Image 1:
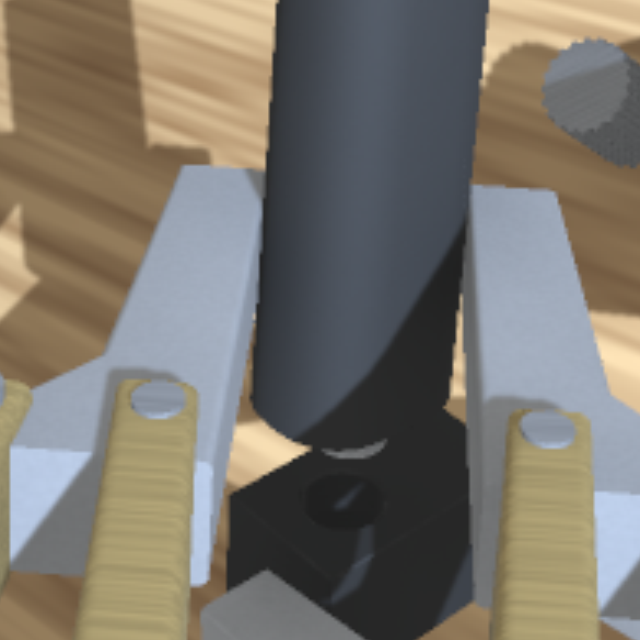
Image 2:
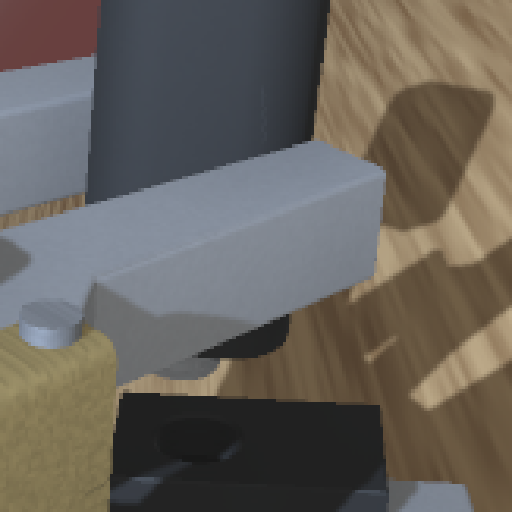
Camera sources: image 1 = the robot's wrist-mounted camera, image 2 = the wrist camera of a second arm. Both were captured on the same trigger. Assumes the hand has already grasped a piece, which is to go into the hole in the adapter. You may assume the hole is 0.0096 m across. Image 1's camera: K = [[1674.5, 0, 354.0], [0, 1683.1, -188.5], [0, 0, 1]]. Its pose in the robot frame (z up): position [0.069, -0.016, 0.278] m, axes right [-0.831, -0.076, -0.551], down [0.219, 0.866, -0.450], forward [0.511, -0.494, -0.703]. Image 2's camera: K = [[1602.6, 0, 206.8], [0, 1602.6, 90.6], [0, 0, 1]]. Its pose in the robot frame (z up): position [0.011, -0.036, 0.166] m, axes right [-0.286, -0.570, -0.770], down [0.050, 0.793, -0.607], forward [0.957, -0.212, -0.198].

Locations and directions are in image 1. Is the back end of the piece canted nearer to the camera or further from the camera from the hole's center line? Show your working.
Tip at [347, 435]
30 mm back along its center line: [368, 187]
If it were straight, that would be at [356, 193]
The difference has a component of 6.8 px further from the camera
At about 4.72 px/mm, that's 6.8 / 4.72 = 1.4 mm
Its back end leans asin(1.4 / 30) = 3° that way, so its tip points nearer to the camera
=> further
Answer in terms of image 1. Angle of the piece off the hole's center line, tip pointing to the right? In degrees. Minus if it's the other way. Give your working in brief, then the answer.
Tip at [347, 435]
30 mm back along its center line: [368, 187]
If it were straight, that would be at [356, 193]
The difference has a component of 11.7 px to the right
At about 9.39 px/mm, that's 11.7 / 9.39 = 1.2 mm
Its back end leans asin(1.2 / 30) = 2° that way, so its tip points to the left
=> -2
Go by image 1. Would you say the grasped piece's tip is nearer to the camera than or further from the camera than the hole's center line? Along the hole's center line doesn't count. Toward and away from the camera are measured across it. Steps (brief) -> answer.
Image 1: tip at [347, 435], hole at [343, 498]
Image 2: tip at [178, 360], hole at [198, 437]
Let g be the gap along the axis, d the offset away from image 1's camera, and s the offset to the right in image 1
s ≈ 0.2 mm
In image 1 it looks 6.5 mm out along the axis: 0.78 g + 0.63 d = 6.5
In image 2 it looks -2.4 mm across the axis (right is positive): 0.71 d + 0.7 s = -2.4
Solving: g = 11.2 mm, d = -3.6 mm
=> nearer
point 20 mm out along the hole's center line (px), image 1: [349, 347]
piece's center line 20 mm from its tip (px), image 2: [195, 191]
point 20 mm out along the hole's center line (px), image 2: [203, 276]
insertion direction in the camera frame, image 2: [-0.03, 0.94, 0.34]
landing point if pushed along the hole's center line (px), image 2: [176, 449]
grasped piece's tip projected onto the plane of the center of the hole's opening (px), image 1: [344, 520]
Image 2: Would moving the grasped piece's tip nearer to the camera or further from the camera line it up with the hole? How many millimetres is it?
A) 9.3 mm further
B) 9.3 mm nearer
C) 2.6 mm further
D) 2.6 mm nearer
C
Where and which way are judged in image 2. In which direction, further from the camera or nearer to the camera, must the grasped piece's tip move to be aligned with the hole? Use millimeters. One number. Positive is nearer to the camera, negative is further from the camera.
-2.6
